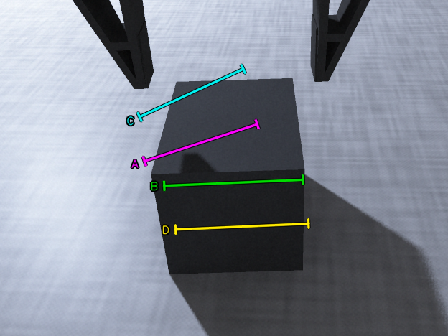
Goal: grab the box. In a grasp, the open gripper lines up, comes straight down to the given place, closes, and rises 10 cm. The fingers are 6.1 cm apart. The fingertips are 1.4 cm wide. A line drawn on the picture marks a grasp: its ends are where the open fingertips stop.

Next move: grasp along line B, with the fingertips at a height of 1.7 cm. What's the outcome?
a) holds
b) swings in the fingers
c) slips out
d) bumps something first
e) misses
a
